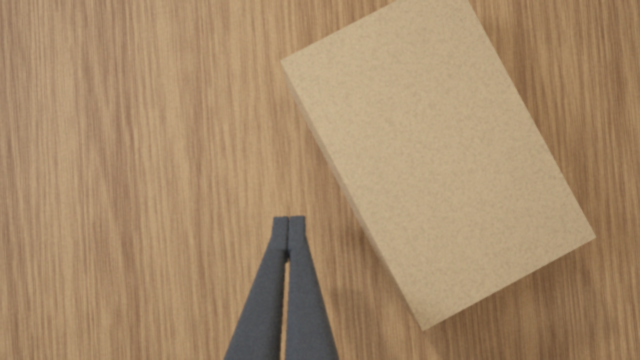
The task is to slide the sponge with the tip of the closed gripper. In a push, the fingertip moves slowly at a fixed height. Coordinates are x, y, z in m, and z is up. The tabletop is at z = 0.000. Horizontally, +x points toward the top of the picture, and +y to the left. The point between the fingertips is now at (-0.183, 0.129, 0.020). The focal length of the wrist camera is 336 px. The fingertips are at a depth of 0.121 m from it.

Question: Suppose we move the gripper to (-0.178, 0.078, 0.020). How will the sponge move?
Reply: It slides, and turns counterclockwise by about 25° (seen from above).

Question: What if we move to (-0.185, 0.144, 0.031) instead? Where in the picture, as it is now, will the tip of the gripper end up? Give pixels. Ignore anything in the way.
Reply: (242, 230)

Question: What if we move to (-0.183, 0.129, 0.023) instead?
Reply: (289, 223)

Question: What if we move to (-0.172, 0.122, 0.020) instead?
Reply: (307, 192)

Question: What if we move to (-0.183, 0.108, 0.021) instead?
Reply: (348, 223)
